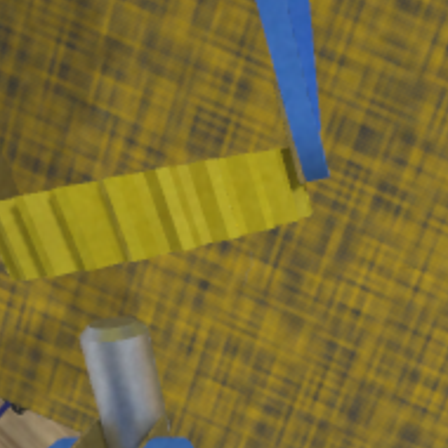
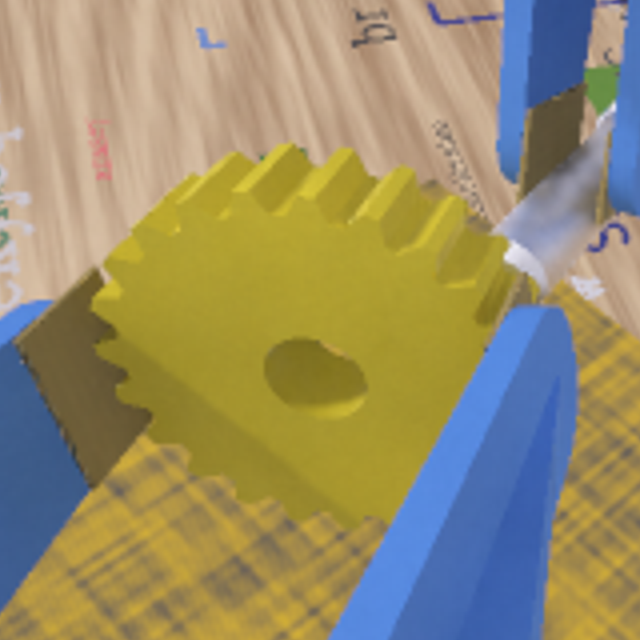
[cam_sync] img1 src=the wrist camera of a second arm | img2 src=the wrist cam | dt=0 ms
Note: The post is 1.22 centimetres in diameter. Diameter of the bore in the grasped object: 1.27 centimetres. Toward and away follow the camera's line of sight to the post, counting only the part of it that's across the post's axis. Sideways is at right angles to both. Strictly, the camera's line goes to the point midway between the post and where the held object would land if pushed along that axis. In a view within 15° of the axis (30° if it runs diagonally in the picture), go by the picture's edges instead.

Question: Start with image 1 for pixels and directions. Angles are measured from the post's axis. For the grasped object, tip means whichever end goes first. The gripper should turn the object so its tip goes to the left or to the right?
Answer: So the tip goes to the left.

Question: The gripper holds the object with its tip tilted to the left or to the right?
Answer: The tip is tilted to the right.

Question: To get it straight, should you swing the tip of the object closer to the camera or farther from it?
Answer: farther

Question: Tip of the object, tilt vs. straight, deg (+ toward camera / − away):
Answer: 6°

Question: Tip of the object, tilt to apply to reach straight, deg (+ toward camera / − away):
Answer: -6°

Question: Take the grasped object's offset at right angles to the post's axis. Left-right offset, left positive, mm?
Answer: -13.0 mm

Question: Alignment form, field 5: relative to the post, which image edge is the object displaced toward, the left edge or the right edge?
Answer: Right edge

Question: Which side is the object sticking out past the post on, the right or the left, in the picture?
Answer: right
